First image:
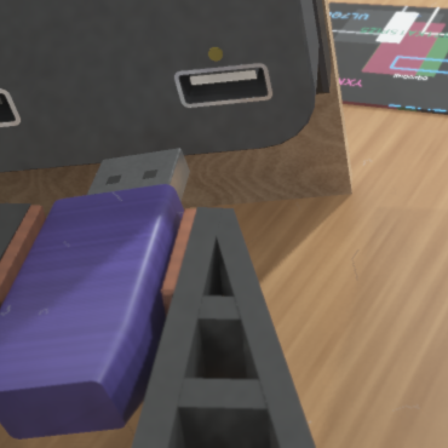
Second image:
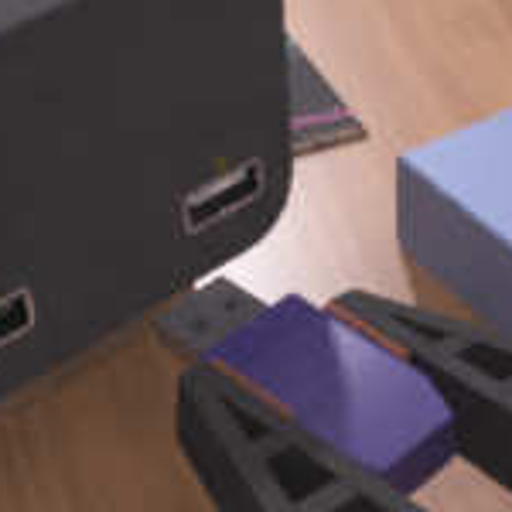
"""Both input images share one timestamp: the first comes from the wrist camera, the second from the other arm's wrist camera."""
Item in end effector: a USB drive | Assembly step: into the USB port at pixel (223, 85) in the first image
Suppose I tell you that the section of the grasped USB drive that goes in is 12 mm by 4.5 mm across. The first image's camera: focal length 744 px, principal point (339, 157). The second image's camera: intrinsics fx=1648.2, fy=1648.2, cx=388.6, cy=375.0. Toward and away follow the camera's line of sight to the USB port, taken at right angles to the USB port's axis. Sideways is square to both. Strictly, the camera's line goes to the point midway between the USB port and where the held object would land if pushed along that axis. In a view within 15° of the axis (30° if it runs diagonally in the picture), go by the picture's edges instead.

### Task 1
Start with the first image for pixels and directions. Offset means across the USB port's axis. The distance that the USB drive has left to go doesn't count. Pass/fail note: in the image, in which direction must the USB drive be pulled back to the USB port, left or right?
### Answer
Right
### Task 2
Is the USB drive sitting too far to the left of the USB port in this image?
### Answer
Yes
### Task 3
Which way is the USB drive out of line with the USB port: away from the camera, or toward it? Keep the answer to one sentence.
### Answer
It is out of line away from the camera.
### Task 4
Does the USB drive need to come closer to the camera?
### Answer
Yes.
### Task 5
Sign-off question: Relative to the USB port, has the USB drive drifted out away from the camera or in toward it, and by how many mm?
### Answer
Out away from the camera, 13.4 mm
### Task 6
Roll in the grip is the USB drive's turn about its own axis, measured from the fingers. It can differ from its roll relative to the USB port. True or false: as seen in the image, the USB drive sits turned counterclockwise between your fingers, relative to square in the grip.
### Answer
True
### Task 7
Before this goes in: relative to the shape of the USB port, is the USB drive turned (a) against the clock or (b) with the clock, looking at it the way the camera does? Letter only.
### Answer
a
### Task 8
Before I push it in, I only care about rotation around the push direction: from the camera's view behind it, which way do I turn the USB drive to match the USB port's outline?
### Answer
Clockwise
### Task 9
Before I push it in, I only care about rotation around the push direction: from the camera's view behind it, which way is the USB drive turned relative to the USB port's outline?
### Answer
Counterclockwise
